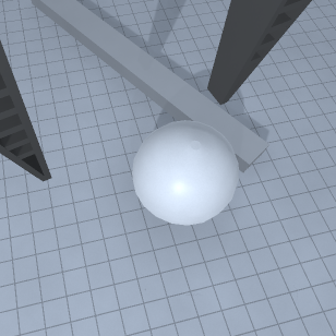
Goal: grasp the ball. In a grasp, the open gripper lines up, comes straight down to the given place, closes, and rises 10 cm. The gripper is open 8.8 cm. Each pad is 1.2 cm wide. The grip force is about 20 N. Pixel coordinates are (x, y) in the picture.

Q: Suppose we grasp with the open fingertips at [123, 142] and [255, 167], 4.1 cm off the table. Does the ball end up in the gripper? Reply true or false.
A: true
